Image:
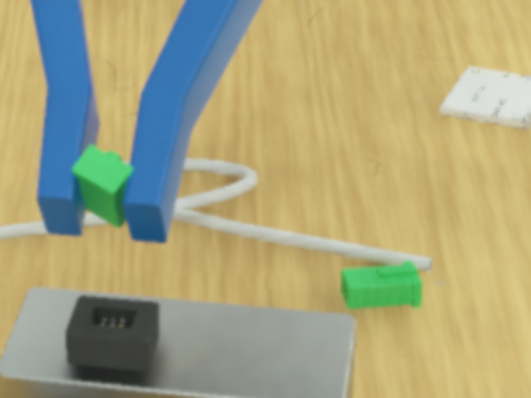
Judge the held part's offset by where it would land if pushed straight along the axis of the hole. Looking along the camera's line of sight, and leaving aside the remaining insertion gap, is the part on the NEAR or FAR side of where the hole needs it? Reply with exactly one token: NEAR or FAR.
NEAR
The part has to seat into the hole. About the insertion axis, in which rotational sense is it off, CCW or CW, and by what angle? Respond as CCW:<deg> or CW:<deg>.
CW:26
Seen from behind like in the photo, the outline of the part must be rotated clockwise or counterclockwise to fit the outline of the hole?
counterclockwise
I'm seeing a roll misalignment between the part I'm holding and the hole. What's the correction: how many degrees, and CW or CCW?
26° CCW
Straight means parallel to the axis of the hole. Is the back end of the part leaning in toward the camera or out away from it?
toward
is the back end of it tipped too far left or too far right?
left
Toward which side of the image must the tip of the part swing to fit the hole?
Left
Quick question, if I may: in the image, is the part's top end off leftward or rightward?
It is off 5° leftward.
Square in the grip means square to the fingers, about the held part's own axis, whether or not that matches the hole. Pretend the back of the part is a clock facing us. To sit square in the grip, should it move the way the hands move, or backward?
It should move backward, 27°.
